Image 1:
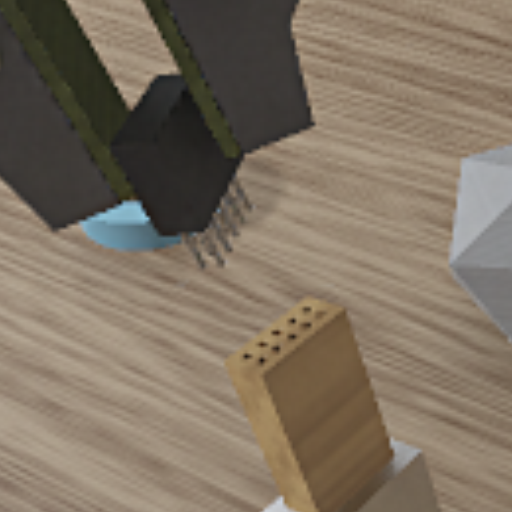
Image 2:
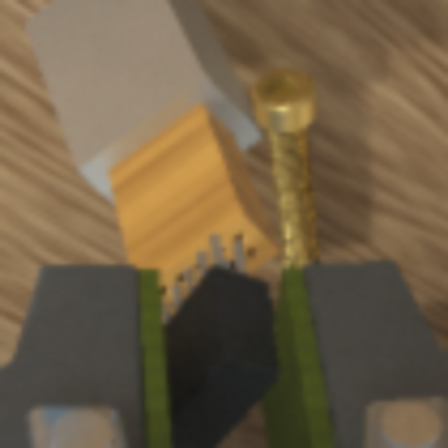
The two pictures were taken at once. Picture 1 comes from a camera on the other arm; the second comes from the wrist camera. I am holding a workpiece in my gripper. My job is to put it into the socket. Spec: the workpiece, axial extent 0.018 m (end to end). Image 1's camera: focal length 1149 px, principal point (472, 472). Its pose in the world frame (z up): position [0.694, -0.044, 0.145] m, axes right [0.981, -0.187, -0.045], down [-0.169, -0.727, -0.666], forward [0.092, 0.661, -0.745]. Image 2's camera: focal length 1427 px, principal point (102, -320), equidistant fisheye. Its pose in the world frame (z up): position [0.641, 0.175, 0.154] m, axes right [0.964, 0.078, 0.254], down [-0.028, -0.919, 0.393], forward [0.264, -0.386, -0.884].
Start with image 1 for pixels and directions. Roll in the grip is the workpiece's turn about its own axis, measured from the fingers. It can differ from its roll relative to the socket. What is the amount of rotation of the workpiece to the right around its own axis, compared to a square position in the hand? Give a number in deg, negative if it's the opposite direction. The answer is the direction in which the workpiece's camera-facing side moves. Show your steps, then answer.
Across its leading end, its midline runs from (214, 238) to (239, 235)
Square in the fingers, that would run from (213, 242) to (240, 231)
So it's rolled about 25° to the left
=> -25
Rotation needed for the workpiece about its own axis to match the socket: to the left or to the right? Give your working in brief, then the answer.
Across its leading end, its midline runs from (214, 238) to (239, 235)
Matched to the socket, that would run from (217, 234) to (236, 239)
So it's rolled about 25° to the right
=> Left
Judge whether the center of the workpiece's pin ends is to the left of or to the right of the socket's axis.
Left
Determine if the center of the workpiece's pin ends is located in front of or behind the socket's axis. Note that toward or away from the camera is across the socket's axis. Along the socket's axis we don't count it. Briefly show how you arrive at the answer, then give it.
Image 1: leading end at (226, 237), socket at (284, 334)
Image 2: leading end at (200, 274), socket at (208, 272)
Let g be the gap along the axis, d the offset away from image 1's camera, and s the offset to the right in image 1
s ≈ -2.2 mm
In image 1 it looks 13.0 mm out along the axis: 0.86 g + 0.5 d = 13.0
In image 2 it looks 0.0 mm out along the axis: 0.64 g - 0.76 d + 0.12 s = 0.0
Solving: g = 10.3 mm, d = 8.3 mm
=> Behind
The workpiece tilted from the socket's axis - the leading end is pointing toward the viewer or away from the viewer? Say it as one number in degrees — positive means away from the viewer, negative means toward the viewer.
6
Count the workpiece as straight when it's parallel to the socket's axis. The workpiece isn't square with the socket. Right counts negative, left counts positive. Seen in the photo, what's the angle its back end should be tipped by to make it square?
-7°
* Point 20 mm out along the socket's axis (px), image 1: (226, 183)
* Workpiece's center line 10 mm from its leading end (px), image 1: (187, 168)
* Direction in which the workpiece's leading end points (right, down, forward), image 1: [0.29, 0.63, 0.72]
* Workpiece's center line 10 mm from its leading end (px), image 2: (207, 348)
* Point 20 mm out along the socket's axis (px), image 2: (247, 394)
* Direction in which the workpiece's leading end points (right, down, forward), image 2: [-0.02, -0.35, 0.94]
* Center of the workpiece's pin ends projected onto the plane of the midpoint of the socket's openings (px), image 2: (181, 215)
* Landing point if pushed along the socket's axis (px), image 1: (255, 309)
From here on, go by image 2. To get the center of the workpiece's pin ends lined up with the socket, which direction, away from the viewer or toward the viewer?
Away
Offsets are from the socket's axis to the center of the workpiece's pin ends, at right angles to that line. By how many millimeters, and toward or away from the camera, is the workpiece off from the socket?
8.5 mm toward the camera.
